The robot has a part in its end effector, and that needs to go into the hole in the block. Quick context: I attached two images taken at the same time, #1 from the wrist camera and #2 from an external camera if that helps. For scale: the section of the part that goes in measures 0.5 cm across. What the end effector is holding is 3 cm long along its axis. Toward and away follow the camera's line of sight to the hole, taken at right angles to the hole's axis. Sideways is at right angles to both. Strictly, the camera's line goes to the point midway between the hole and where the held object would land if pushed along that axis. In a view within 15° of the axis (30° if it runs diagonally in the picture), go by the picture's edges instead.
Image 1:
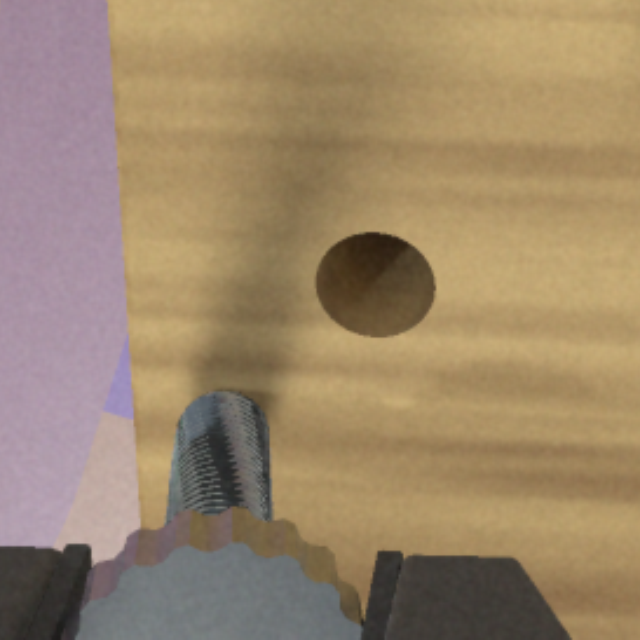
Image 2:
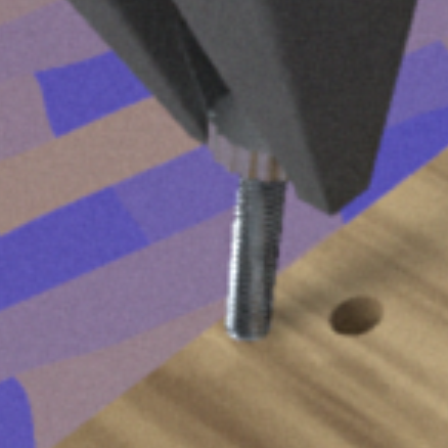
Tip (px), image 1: (222, 433)
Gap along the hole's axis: 1 mm
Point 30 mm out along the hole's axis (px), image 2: (290, 116)
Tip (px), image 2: (248, 328)
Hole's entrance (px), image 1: (375, 285)
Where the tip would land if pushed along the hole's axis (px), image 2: (250, 333)
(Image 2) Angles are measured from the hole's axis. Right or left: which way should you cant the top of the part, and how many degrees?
Left, 18.6 degrees
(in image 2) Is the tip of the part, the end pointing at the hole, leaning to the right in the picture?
No
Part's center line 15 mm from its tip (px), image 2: (258, 227)
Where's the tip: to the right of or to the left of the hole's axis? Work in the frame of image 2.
Left
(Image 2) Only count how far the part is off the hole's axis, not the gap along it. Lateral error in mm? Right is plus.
-11 mm
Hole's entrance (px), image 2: (356, 315)
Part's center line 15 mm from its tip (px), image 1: (218, 542)
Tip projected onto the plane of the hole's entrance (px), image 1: (225, 423)
